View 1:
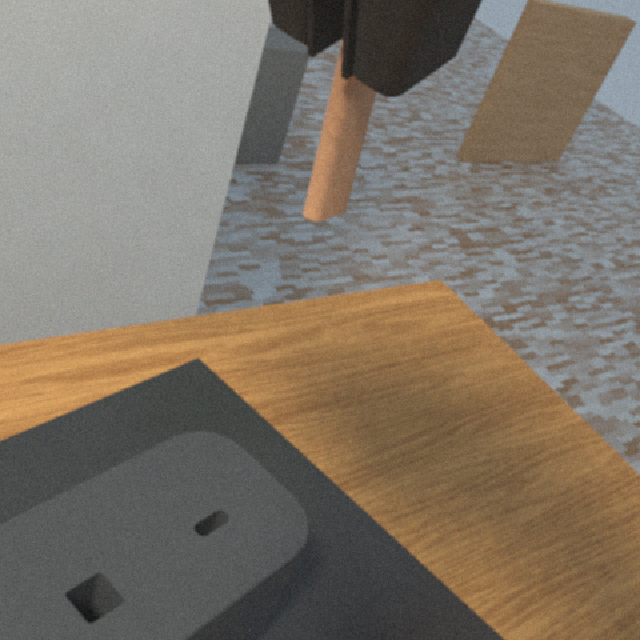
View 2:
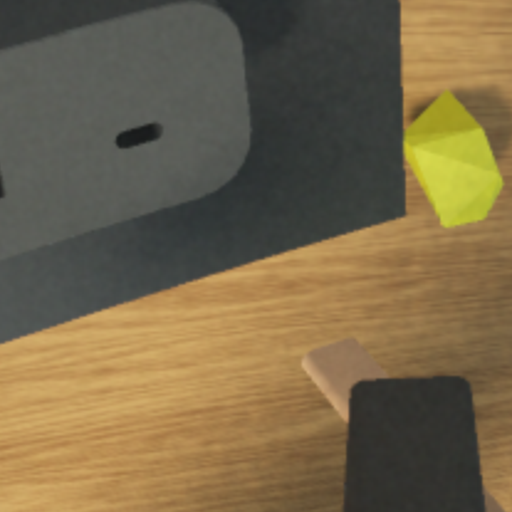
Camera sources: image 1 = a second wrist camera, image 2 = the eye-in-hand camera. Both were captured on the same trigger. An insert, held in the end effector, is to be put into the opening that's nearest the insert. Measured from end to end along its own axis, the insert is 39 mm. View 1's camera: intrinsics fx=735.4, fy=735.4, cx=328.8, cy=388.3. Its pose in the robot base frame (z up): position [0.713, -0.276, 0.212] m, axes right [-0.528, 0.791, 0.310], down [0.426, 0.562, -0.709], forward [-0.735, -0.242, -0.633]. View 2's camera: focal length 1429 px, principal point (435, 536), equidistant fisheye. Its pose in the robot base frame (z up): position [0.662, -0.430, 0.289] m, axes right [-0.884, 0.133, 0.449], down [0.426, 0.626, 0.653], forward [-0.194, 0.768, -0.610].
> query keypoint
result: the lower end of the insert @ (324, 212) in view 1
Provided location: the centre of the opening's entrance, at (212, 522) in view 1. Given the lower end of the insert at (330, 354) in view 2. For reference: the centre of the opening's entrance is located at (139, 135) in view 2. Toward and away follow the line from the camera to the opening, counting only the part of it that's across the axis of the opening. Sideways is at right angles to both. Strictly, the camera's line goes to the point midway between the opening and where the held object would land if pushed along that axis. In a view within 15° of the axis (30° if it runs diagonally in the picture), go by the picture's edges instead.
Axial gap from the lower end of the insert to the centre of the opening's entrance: 65.0 mm
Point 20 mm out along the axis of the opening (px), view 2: (180, 197)
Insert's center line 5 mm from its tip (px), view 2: (347, 374)

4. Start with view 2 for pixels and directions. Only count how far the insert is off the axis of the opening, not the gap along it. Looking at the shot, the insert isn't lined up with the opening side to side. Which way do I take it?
Left
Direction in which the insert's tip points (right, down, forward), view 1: [-0.23, 0.78, 0.59]
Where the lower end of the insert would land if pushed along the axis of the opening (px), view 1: (220, 505)

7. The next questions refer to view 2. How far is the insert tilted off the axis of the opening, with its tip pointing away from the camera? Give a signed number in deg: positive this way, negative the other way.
+6

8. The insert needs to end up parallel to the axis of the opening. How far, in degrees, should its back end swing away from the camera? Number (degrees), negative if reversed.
+6
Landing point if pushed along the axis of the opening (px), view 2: (162, 116)
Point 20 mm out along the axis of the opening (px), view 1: (236, 452)

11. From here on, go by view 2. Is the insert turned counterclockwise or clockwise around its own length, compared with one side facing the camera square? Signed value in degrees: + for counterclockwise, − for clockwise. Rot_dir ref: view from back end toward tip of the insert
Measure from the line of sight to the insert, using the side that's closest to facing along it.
-25

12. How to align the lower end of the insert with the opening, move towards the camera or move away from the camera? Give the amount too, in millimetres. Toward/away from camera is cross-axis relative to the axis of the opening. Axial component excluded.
Away, 0.4 mm

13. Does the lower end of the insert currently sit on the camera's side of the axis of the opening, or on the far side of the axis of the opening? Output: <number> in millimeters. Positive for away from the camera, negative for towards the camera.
-0.4
